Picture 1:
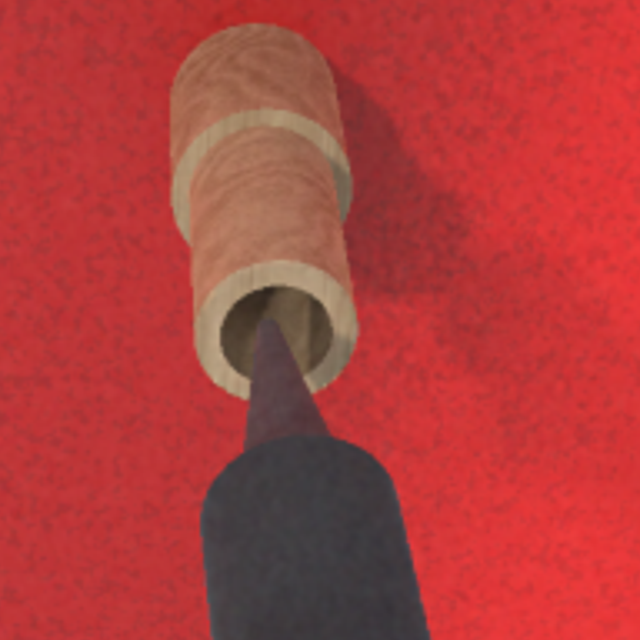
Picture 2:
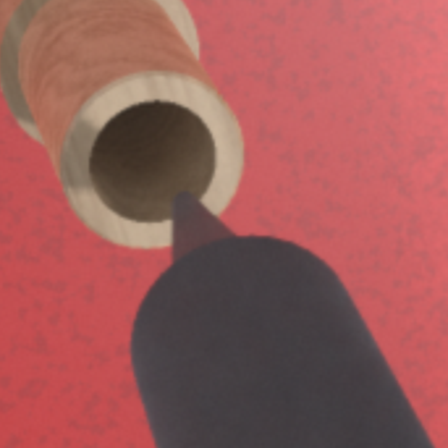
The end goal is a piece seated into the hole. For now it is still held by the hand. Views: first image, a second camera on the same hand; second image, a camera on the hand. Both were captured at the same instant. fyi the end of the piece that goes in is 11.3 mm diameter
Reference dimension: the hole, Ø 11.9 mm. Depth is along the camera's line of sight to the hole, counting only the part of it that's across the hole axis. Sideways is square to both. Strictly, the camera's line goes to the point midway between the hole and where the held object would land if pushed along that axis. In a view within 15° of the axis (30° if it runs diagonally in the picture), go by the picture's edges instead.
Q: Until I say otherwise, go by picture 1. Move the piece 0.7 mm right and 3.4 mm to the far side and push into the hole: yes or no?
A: No. Tilt the piece's back end 2 deg left, pivoting on its tip. Then make that move, and guide it straight in.
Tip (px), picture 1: (268, 328)
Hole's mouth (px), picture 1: (276, 335)
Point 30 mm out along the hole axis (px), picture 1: (292, 500)
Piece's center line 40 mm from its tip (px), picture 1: (307, 569)
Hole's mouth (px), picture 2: (153, 162)
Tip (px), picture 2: (184, 203)
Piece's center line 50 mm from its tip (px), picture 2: (284, 439)
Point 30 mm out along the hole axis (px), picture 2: (217, 283)
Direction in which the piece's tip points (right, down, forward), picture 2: [-0.08, -0.42, 0.91]
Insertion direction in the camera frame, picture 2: [-0.12, -0.42, 0.90]
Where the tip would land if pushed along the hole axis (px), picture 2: (176, 188)
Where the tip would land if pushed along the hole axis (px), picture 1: (266, 308)
